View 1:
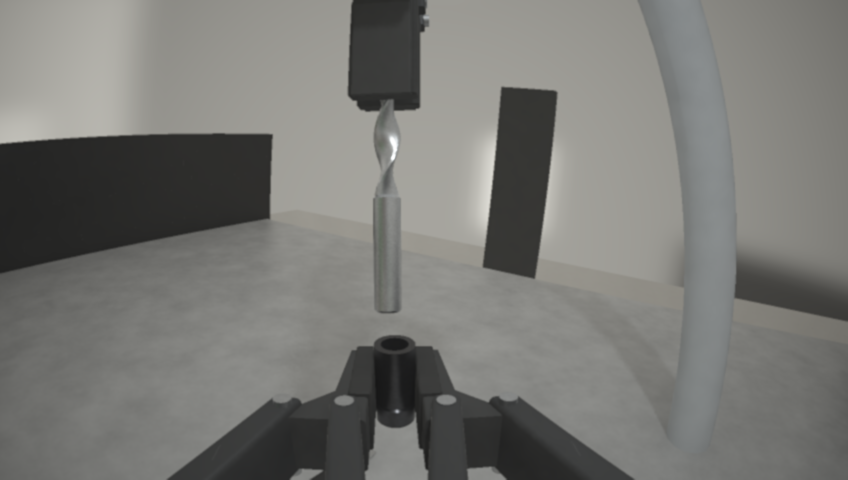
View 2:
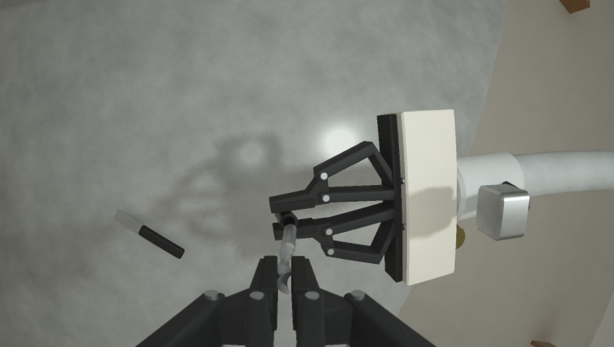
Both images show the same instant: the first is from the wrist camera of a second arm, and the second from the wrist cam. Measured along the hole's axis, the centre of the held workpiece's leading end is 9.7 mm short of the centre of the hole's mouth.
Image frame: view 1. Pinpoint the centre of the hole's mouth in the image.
[394, 344]
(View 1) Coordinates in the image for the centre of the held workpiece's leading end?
[388, 311]
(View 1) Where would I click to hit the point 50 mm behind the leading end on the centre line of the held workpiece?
[387, 134]
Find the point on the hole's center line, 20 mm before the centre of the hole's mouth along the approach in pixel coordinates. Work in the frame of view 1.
[394, 278]
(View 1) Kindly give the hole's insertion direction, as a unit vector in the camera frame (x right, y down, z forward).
[-0.02, 0.97, 0.24]
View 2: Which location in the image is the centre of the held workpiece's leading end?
[290, 229]
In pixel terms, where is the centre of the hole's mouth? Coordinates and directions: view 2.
[289, 222]
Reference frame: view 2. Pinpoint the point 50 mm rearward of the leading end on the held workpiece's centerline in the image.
[285, 264]
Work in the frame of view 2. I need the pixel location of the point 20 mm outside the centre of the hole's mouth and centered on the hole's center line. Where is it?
[295, 231]
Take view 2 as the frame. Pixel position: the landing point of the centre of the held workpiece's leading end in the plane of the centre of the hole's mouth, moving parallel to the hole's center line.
[287, 225]
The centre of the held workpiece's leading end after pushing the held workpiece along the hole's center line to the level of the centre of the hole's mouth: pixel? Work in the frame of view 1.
[388, 342]
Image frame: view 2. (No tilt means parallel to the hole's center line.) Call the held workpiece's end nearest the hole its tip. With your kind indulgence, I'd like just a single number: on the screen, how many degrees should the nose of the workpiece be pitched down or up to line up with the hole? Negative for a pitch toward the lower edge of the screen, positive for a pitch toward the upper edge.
-2°
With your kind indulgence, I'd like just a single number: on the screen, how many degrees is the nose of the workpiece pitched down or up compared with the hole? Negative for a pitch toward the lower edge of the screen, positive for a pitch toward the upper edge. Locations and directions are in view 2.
+2°
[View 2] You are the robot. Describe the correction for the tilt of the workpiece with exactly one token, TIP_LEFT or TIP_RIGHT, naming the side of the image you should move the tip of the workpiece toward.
TIP_LEFT
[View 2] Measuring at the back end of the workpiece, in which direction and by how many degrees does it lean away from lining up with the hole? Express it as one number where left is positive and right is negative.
+13°
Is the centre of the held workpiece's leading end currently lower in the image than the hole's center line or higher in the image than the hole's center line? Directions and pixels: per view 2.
Lower
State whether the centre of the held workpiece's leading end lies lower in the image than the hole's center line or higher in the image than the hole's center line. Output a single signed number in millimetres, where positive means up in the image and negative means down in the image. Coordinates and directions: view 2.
-1.8
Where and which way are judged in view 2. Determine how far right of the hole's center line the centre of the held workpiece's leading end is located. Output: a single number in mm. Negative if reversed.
-0.9
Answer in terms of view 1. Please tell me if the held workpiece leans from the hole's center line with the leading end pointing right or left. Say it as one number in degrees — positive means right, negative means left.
0
